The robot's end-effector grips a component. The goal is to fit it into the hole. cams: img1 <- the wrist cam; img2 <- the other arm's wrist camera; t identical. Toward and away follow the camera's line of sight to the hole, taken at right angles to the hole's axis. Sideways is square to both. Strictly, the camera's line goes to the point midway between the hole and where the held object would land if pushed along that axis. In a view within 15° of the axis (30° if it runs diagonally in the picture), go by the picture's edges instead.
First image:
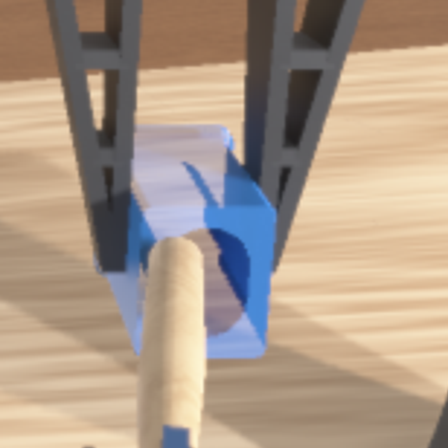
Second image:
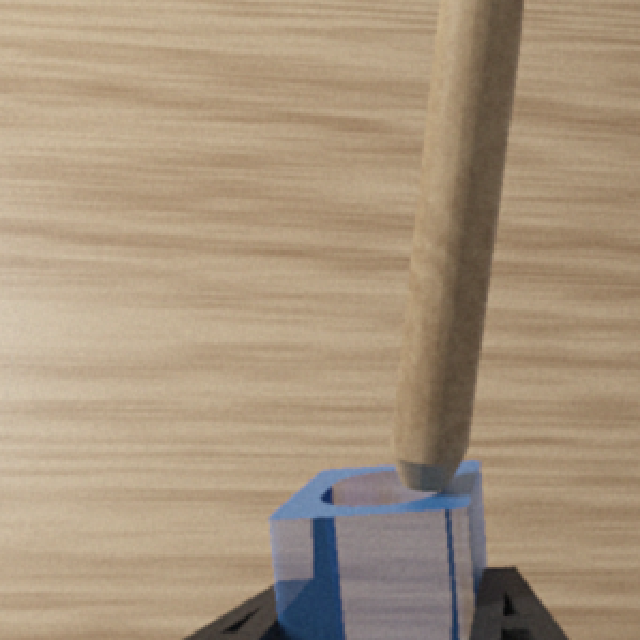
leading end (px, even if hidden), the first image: (174, 269)
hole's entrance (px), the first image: (204, 283)
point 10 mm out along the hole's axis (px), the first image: (217, 309)
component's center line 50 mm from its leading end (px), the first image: (170, 384)
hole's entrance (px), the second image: (386, 486)
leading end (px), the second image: (426, 481)
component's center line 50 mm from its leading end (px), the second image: (480, 27)
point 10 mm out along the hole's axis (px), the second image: (379, 403)
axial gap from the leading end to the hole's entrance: 1.0 mm
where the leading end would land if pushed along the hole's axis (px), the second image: (426, 489)
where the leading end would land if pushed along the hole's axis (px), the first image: (173, 267)
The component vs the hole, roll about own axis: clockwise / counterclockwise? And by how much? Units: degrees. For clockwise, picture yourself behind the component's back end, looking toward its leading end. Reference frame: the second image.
clockwise, 2°
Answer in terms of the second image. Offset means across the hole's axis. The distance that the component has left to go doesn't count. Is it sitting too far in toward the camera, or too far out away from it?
Too far in toward the camera
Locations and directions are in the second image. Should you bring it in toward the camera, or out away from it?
Out away from it
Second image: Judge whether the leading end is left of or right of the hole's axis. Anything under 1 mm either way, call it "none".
right
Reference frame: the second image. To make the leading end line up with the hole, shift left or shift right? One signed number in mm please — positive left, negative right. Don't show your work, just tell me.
+4.7
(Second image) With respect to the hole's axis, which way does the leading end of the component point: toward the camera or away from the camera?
away
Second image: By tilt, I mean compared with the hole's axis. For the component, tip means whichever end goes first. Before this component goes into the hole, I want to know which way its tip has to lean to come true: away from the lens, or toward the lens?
Toward the lens
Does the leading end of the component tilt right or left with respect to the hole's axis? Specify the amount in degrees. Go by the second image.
left, 10°
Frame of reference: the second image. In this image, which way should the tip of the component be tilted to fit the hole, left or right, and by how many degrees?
Right, 10 degrees
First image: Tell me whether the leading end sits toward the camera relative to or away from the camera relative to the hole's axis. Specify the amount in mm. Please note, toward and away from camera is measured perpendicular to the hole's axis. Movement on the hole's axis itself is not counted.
toward, 4.9 mm
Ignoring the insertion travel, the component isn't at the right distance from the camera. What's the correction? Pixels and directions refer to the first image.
Move it farther from the camera.
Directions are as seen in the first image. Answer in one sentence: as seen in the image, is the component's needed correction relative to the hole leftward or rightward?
Its needed correction is rightward.
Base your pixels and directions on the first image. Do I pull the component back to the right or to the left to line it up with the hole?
right
